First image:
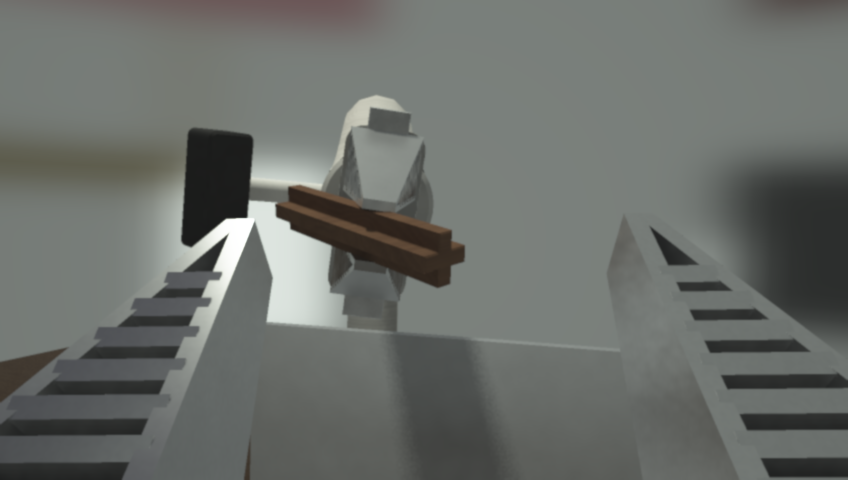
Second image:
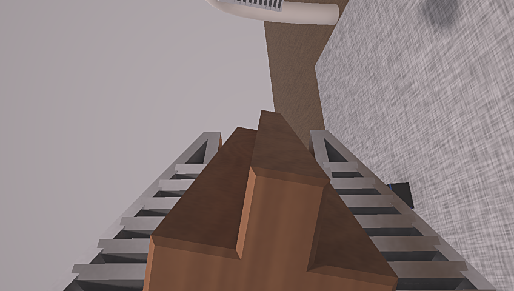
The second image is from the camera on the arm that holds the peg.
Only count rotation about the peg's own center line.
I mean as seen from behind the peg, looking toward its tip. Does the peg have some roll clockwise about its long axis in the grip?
yes
